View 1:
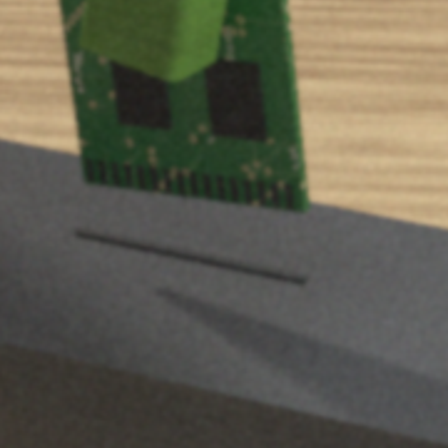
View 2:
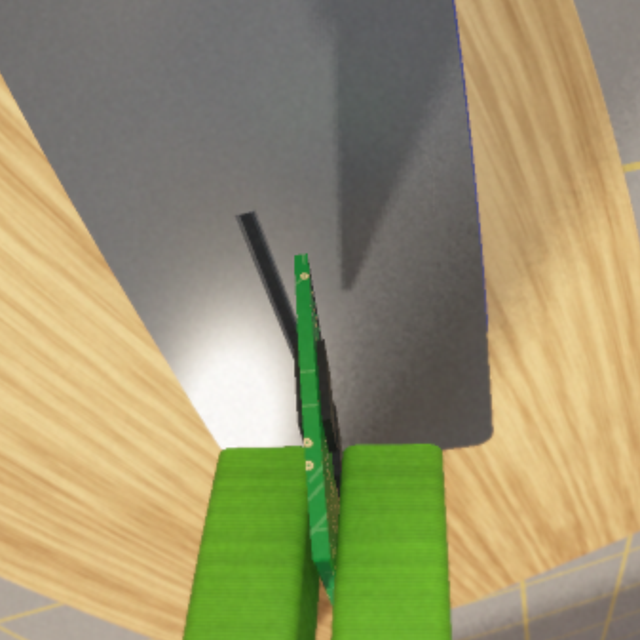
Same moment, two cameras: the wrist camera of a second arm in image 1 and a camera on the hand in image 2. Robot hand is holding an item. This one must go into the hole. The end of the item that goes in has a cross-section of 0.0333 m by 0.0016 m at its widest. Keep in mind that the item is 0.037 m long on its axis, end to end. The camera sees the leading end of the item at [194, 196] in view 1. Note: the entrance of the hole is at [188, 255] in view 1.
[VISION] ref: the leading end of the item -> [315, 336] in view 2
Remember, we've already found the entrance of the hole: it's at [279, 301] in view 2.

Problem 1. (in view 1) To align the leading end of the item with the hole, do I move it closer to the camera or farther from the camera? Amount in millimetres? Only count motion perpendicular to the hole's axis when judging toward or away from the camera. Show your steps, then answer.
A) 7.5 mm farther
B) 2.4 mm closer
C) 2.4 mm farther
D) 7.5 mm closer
View 1: leading end at [194, 196], hole at [188, 255]
View 2: leading end at [315, 336], hole at [279, 301]
Let g be the gap along the axis, d the offset away from view 1's camera, and s the offset to the right in view 1
s ≈ 0.5 mm
In view 1 it looks 7.6 mm out along the axis: 0.89 g + 0.46 d = 7.6
In view 2 it looks 5.3 mm across the axis (right is positive): -0.75 d - 0.66 s = 5.3
Solving: g = 12.4 mm, d = -7.5 mm
Answer: A
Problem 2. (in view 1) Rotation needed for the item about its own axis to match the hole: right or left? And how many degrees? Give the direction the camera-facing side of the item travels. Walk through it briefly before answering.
Across its leading end, its midline runs from [87, 182] to [307, 211]
Matched to the hole, that would run from [79, 189] to [314, 204]
So it's rolled about 8° left
Answer: 8 deg right
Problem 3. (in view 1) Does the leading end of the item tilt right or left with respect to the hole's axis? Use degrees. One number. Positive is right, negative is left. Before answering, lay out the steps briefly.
Leading end at [194, 196]
10 mm back along its center line: [186, 126]
If it were straight, that would be at [197, 126]
The difference has a component of 11.8 px left
At about 7.76 px/mm, that's 11.8 / 7.76 = 1.5 mm
Its back end leans asin(1.5 / 10) = 9° that way, so its leading end points right
Answer: 9
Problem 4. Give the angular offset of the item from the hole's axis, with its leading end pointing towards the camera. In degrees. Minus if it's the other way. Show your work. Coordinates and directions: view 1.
If it were straight, the item would be seen about 64° from end-on
It's seen about 65° from end-on
Its back end leans 65 - 64 = 1° farther from the camera, so its leading end points closer to the camera
Answer: 1
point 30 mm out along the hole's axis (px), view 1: [197, 50]
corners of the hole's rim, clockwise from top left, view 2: [238, 216], [253, 213], [313, 370], [301, 372]
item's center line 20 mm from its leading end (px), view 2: [325, 467]
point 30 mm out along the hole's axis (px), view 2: [267, 462]
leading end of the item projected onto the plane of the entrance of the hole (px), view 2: [317, 278]
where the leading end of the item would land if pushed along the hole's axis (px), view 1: [190, 281]
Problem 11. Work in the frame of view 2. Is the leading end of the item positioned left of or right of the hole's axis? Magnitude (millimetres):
5.6 mm right
